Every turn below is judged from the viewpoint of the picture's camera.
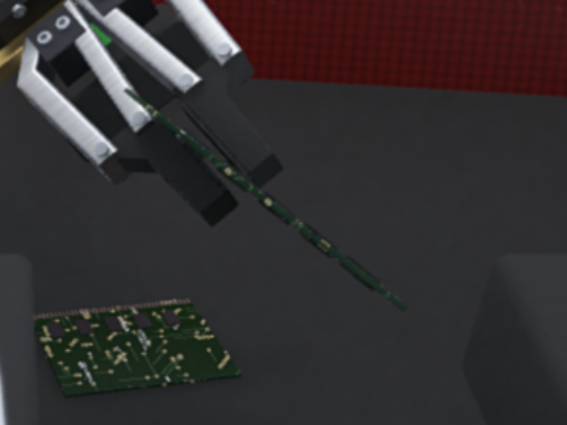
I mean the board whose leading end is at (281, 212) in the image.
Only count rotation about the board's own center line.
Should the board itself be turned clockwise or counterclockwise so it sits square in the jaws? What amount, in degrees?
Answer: Clockwise, 13.1 degrees

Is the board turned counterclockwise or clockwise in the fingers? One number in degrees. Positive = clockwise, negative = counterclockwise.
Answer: -13.1
